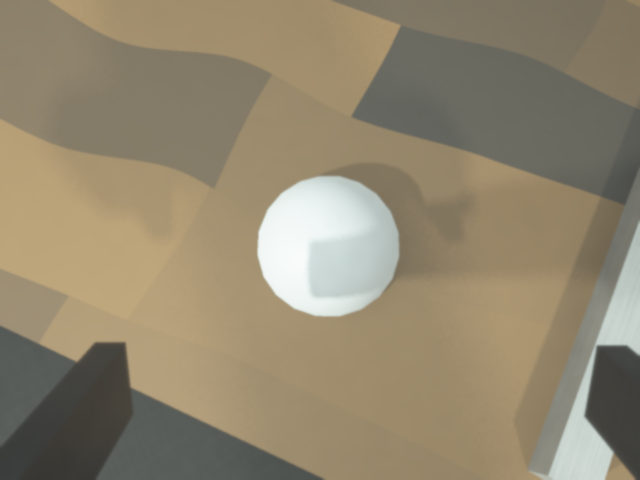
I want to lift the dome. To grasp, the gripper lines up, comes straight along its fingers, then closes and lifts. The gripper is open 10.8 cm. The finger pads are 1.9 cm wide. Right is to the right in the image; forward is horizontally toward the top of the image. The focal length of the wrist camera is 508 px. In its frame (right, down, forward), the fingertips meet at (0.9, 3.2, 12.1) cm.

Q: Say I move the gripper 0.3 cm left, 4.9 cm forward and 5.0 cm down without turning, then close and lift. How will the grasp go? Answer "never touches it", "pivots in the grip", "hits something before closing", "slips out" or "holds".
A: slips out

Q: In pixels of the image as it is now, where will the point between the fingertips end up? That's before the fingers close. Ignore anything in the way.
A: (335, 247)
